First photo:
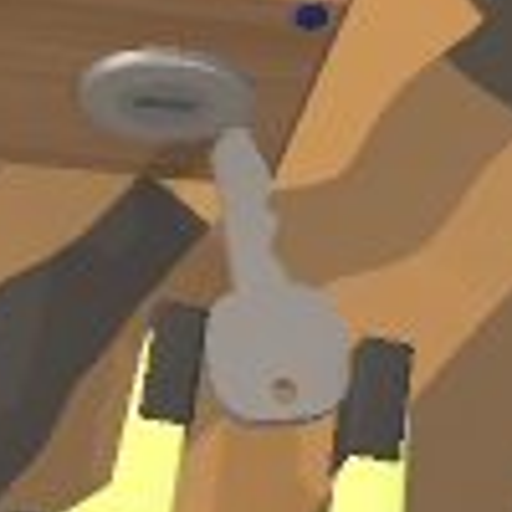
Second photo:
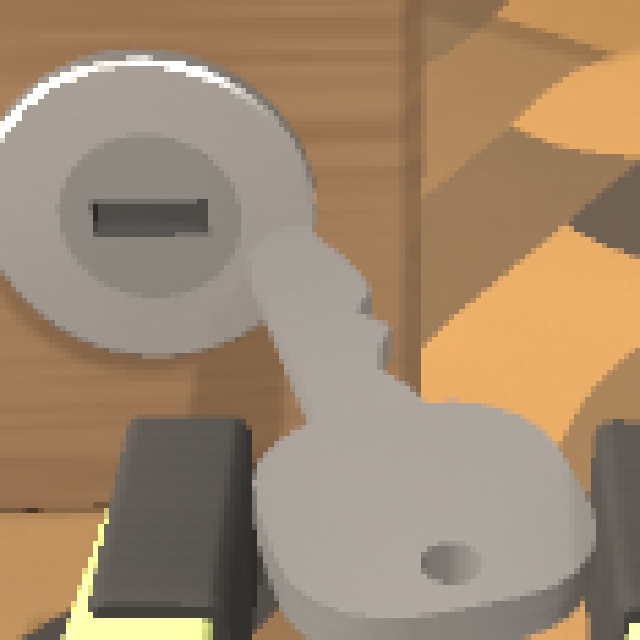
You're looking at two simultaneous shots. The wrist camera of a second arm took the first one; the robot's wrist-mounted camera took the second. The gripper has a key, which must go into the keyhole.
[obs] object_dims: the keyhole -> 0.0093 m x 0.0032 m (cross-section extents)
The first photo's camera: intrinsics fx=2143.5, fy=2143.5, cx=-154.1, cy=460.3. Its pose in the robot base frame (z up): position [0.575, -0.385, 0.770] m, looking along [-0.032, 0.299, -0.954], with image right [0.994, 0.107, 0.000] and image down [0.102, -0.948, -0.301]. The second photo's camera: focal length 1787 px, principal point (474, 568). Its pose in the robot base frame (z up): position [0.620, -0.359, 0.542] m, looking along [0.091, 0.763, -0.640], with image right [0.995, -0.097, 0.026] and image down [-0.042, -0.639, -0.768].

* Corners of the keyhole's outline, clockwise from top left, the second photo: (90, 202), (206, 199), (209, 234), (94, 237)
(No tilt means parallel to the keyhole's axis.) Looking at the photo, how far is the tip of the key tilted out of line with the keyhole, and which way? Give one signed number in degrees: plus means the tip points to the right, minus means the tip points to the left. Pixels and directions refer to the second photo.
-12°
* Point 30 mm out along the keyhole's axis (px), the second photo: (132, 435)
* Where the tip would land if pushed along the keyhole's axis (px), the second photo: (292, 221)
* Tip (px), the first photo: (236, 131)
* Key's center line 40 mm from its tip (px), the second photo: (436, 552)
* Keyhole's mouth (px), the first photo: (164, 103)
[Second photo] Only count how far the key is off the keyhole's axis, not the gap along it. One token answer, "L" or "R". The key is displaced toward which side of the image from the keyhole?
R
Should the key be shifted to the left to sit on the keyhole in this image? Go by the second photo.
Yes
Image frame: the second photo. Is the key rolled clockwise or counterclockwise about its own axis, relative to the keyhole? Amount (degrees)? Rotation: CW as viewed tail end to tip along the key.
0 degrees
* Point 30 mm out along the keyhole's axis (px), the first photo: (152, 282)
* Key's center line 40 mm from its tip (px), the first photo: (278, 374)
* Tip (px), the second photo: (293, 241)
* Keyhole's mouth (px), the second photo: (150, 218)
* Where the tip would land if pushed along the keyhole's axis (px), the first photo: (237, 112)
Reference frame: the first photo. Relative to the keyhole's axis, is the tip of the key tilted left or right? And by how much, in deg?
Left, 12 degrees
